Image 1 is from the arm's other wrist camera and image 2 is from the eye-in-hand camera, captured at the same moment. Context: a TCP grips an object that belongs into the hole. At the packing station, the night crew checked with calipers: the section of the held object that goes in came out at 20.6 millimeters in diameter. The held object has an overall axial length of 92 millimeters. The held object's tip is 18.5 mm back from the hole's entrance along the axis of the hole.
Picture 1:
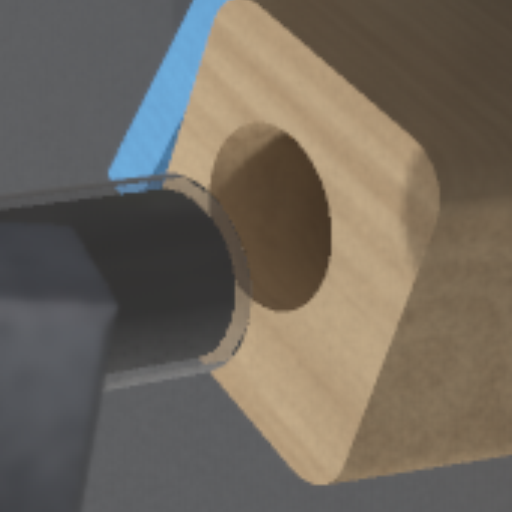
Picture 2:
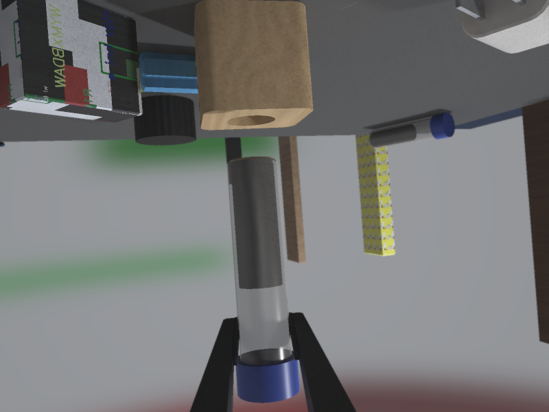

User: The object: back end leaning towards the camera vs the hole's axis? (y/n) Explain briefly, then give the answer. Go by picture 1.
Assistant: If it were straight, the object would be seen about 55° from end-on
It's seen about 51° from end-on
Its back end leans 55 - 51 = 4° towards the camera, so its tip points away from the camera
So: Yes
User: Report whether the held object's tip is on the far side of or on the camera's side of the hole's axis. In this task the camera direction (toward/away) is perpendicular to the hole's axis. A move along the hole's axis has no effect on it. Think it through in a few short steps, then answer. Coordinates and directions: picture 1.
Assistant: Picture 1: tip at x=189, y=270, hole at x=267, y=216
Picture 2: tip at x=251, y=160, hole at x=250, y=120
Let g be the gap along the axis, d the offset away from picture 1's camera, and s the offset downward in picture 1
s ≈ 4.9 mm
In picture 1 it looks 8.7 mm out along the axis: 0.79 g + 0.61 d - 0.01 s = 8.7
In picture 2 it looks 16.0 mm out along the axis: 0.98 g + 0.17 d - 0.1 s = 16.0
Solving: g = 18.5 mm, d = -9.6 mm
So: Camera's side
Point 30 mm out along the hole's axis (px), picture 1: x=41, y=238
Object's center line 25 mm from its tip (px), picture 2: x=256, y=221
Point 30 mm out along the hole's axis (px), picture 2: x=256, y=189
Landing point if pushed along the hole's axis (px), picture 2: x=248, y=115
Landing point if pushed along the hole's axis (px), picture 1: x=332, y=255
